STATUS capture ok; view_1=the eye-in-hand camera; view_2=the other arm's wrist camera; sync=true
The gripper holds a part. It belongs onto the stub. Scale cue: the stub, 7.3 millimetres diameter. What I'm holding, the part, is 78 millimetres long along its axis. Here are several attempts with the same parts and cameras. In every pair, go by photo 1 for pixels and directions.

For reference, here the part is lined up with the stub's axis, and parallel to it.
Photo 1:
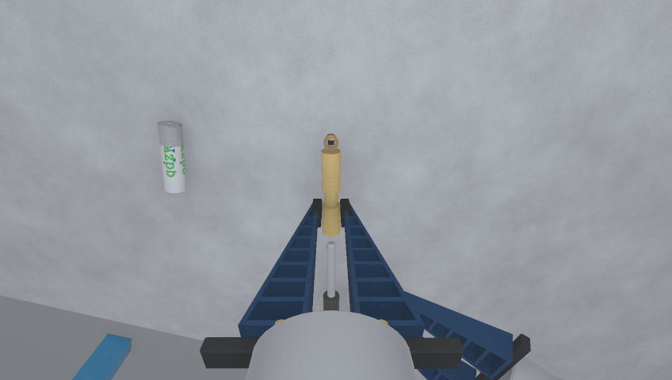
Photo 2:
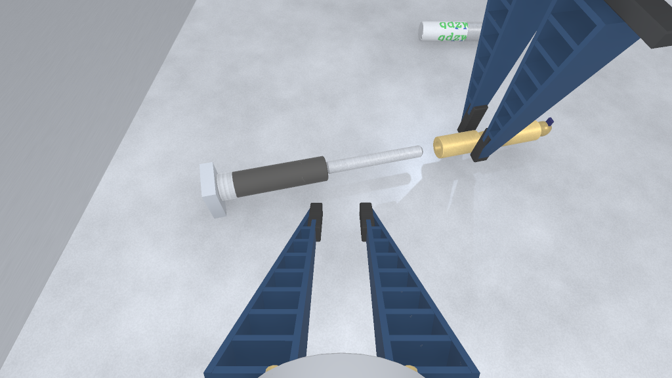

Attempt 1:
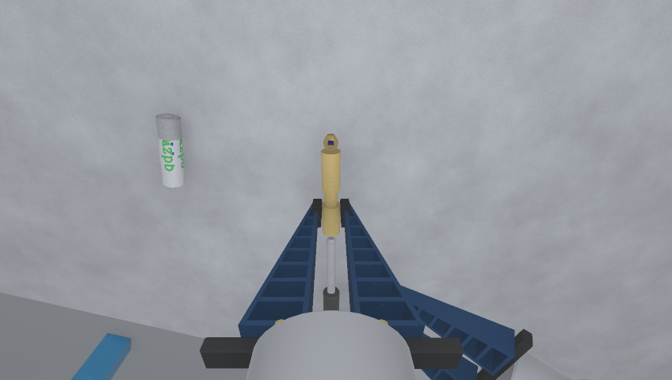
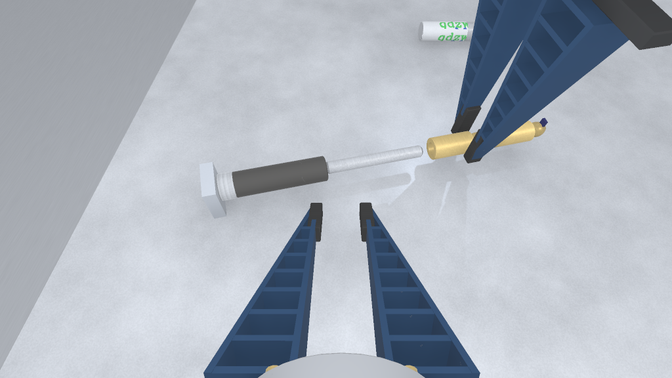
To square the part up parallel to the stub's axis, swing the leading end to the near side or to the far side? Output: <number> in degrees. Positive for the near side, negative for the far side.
0.3
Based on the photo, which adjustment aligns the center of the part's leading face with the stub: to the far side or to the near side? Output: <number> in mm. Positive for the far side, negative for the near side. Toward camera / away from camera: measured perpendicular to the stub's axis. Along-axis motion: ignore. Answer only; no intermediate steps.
0.1
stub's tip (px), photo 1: (331, 238)
